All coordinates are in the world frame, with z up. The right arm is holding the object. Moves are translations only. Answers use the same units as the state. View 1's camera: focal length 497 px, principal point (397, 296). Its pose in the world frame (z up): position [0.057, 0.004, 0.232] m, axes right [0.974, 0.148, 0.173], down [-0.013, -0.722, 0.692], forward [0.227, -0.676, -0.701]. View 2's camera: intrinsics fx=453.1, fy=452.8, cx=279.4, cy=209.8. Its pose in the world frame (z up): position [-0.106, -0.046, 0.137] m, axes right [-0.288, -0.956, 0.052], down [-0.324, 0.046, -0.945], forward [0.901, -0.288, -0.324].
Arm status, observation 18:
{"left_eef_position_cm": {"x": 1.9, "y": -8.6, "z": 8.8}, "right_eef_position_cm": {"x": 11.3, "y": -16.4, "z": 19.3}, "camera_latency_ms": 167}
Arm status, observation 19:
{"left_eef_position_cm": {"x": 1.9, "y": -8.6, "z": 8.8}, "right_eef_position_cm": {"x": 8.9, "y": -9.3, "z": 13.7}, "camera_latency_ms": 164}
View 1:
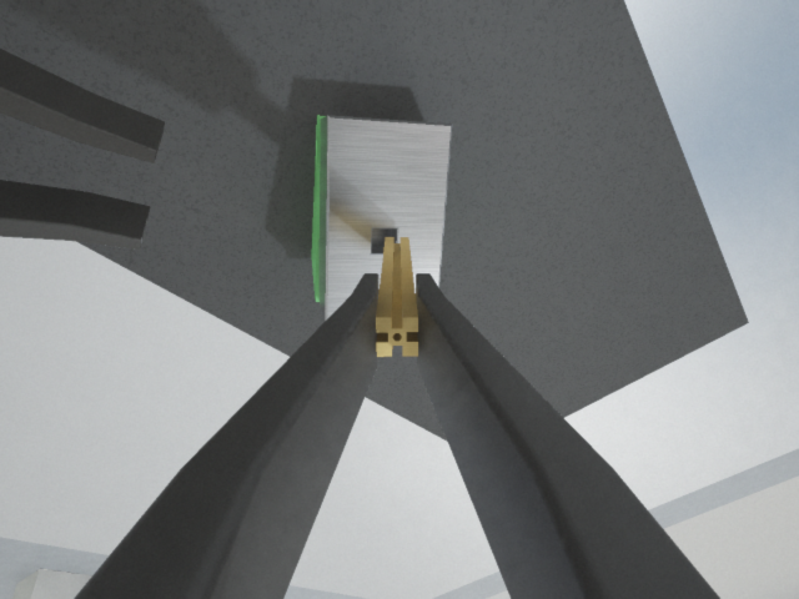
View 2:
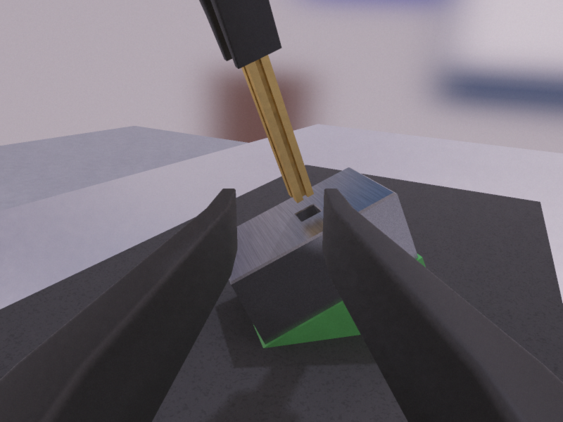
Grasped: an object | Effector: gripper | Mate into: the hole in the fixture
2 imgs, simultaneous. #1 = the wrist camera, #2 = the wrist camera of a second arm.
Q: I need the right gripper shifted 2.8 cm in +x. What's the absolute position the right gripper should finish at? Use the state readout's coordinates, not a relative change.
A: {"x": 11.7, "y": -9.3, "z": 13.7}

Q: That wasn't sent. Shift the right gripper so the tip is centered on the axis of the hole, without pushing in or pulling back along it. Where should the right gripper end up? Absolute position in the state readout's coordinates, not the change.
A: {"x": 8.5, "y": -9.2, "z": 13.6}

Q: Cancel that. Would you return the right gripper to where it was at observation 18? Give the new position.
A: {"x": 11.3, "y": -16.4, "z": 19.3}
